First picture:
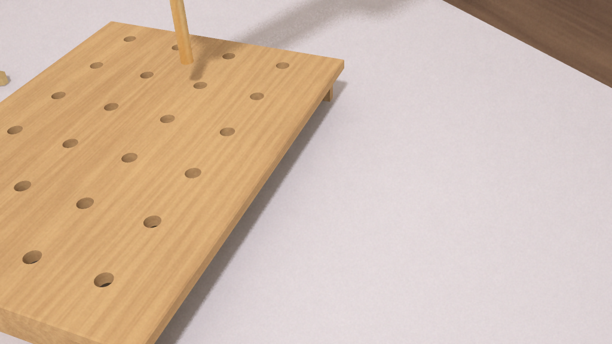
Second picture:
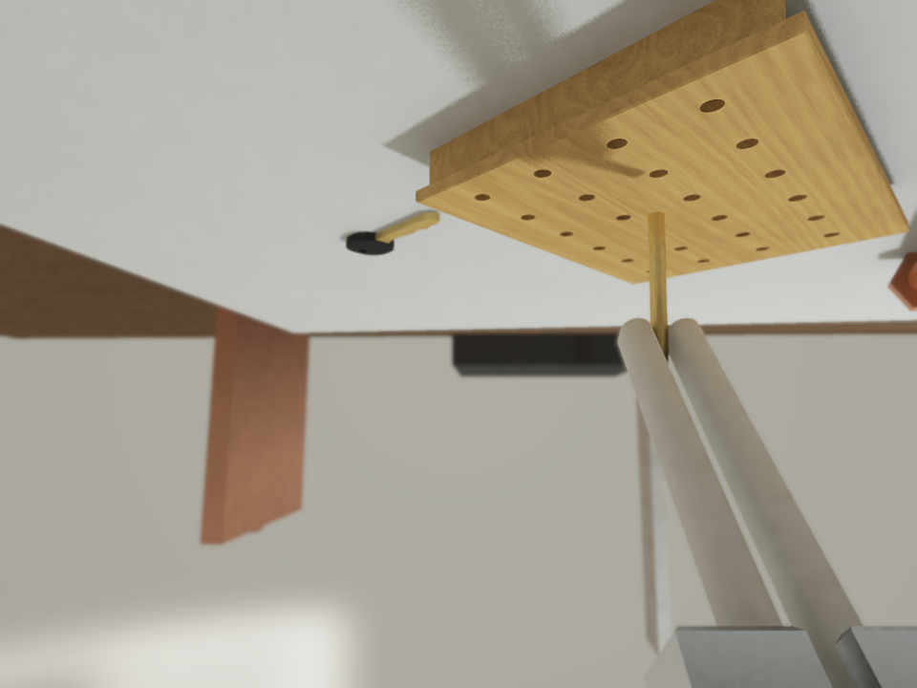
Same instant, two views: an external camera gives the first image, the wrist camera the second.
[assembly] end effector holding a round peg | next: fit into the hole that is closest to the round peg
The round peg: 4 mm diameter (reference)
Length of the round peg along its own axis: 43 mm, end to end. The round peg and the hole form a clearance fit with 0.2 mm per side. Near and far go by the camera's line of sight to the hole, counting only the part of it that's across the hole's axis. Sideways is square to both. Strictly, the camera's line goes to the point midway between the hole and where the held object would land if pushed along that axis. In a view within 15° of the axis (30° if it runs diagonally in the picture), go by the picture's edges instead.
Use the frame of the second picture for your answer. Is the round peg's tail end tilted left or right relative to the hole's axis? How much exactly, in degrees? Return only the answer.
1° left
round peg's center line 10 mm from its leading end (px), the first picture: [182, 32]
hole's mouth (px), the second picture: [658, 173]
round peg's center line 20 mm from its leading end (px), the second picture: [658, 292]
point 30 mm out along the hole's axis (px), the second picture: [664, 291]
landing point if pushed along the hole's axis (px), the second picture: [654, 179]
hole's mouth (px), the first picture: [200, 85]
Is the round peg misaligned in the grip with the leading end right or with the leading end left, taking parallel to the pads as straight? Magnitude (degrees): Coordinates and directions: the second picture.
2° right
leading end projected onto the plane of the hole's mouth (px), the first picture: [191, 87]
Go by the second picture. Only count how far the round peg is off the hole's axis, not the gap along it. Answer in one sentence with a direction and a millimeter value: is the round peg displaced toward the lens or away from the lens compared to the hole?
It is displaced 2.8 mm away from the lens.
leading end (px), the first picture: [187, 61]
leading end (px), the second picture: [656, 214]
